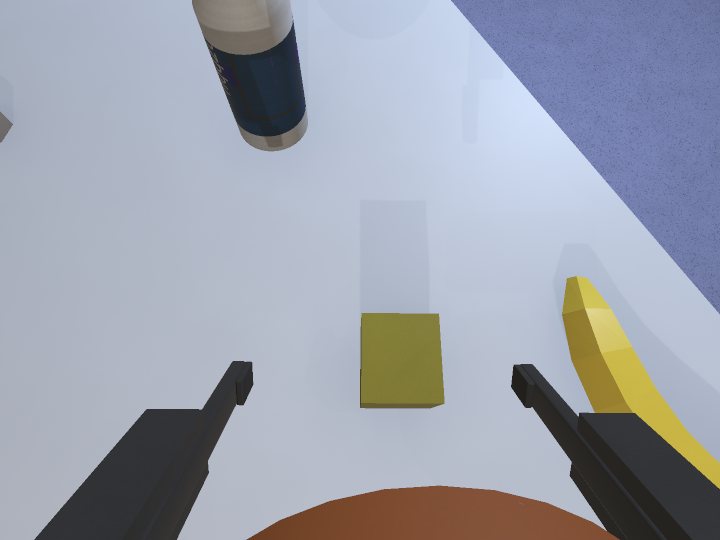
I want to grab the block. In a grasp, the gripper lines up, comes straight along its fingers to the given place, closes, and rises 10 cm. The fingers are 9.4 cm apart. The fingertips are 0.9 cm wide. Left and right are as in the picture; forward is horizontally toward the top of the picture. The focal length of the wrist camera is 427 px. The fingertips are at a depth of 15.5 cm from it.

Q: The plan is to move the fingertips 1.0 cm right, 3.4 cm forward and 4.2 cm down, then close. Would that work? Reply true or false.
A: true

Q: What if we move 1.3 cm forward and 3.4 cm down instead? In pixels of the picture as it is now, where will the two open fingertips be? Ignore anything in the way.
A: [272, 353] and [482, 355]

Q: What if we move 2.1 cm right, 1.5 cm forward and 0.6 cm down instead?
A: [312, 335] and [553, 338]

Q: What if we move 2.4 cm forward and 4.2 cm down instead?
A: [277, 333] and [474, 336]

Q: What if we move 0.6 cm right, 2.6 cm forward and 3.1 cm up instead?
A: [259, 276] and [553, 279]
